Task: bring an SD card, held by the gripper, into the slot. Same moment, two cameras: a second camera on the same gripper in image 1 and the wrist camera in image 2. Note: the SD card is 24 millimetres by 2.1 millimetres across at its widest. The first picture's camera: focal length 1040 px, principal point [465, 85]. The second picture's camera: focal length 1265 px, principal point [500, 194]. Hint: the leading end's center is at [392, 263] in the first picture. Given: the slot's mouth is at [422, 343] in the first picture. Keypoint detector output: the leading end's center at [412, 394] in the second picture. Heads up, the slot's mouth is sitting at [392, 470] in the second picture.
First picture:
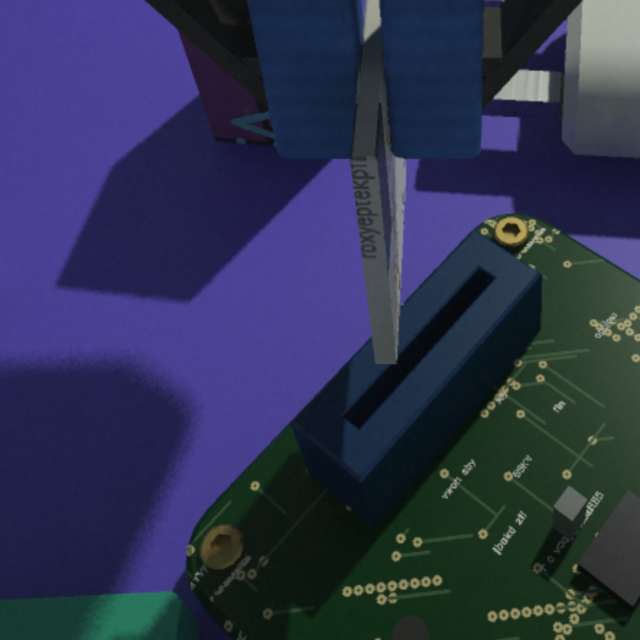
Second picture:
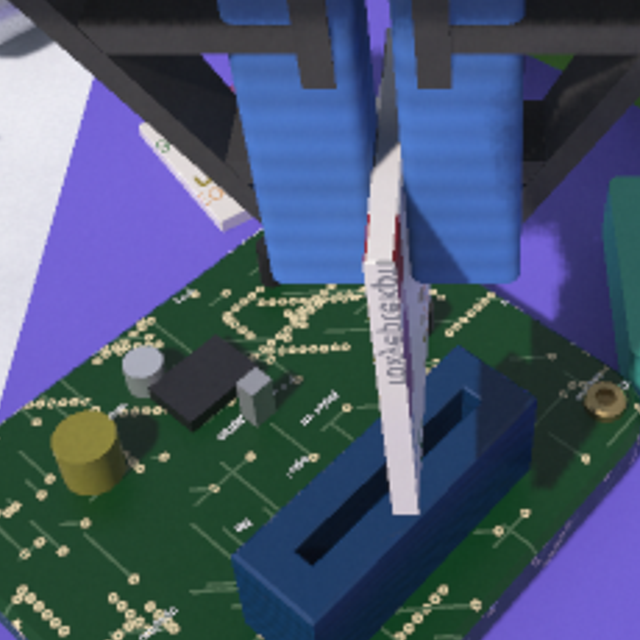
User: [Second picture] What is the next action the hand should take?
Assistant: Swing the SD card's top 2 deg to the right, pivoting on its leading end. Twist it 39 deg clockwise, as seen from its top. Shift the SD card 2 mm to the left and 2 mm away from the viewer. Then push it straight in.
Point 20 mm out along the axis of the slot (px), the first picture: [407, 246]
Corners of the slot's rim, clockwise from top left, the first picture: [478, 267], [494, 277], [358, 428], [342, 415]
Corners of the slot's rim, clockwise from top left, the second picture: [294, 549], [463, 386], [481, 399], [312, 564]
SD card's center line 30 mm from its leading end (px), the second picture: [391, 153]
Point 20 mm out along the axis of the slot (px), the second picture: [388, 344]
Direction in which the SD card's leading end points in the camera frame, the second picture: [0.00, 0.69, 0.72]
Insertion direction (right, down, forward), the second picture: [-0.04, 0.70, 0.71]
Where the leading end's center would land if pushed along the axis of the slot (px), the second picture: [414, 483]
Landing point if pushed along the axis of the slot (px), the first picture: [403, 332]
